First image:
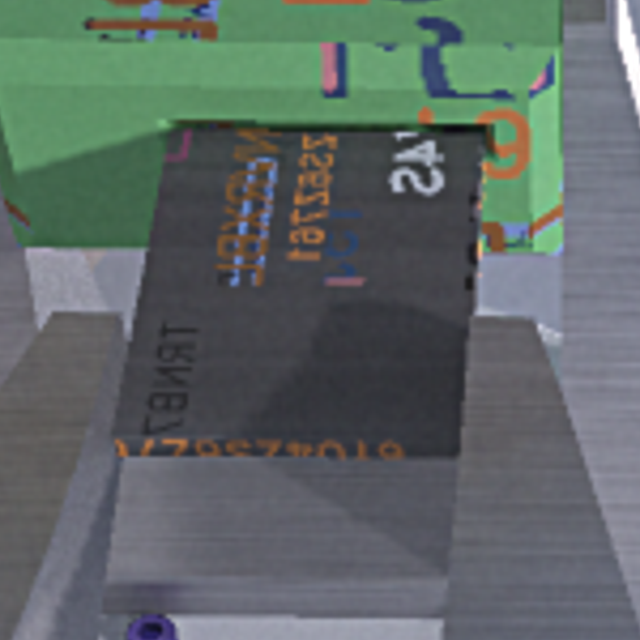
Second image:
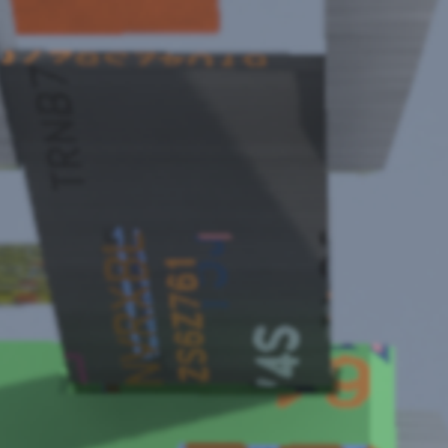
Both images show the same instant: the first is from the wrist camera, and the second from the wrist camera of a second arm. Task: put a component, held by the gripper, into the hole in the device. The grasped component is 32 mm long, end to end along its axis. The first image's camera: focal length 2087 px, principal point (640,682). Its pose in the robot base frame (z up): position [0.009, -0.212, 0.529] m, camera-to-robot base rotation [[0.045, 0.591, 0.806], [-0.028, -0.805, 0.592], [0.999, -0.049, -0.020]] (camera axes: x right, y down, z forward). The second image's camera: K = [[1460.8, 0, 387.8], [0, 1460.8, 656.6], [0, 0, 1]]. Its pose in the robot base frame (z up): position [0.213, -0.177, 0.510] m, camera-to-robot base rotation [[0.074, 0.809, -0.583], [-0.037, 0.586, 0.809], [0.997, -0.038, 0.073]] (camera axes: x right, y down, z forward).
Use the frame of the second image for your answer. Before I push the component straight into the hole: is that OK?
Yes. It's lined up and straight, so slide it straight in.
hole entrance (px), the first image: (328,141)
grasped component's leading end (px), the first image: (329,141)
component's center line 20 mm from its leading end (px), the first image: (306,324)
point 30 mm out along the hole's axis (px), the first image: (293,427)
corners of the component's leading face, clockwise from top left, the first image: (170,128), (484,132), (485,154), (174,150)
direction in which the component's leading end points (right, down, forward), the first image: [-0.01, -0.81, 0.59]
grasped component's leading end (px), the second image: (201,377)
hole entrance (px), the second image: (200,380)
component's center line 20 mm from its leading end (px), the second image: (180,194)
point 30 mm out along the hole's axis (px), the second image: (166,85)
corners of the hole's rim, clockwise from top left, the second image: (69,369), (334,371), (333,391), (65,388)
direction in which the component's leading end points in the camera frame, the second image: [-0.02, 0.59, 0.81]
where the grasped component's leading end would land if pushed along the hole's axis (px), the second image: (201,378)
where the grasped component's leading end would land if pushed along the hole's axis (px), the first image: (329,139)
